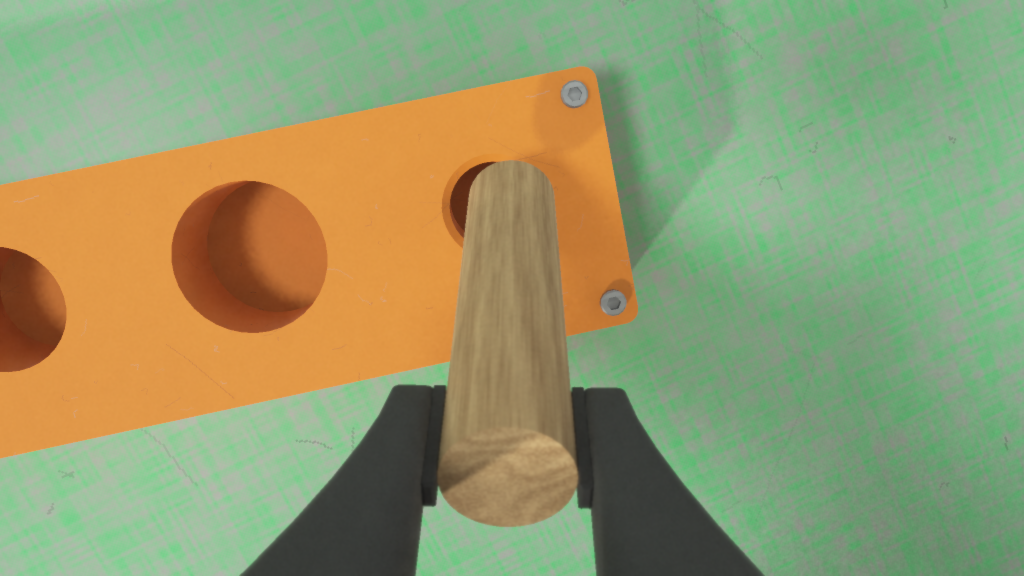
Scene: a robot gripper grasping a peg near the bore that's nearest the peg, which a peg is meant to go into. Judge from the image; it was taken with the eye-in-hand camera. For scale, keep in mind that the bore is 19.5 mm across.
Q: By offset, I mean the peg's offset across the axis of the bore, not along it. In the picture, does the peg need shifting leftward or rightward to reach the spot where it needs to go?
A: It needs shifting leftward.

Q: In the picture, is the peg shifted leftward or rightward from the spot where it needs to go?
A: It's shifted rightward.

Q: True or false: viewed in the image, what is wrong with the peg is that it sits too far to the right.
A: True

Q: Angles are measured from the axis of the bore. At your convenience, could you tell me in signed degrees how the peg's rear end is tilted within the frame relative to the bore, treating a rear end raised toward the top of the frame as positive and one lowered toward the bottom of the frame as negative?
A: -24°

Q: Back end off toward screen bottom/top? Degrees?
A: Toward screen bottom, 24°

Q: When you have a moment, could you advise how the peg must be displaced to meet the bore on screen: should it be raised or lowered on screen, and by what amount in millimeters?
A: Lowered, 2.2 mm

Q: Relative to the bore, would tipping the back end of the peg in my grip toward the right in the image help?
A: Yes
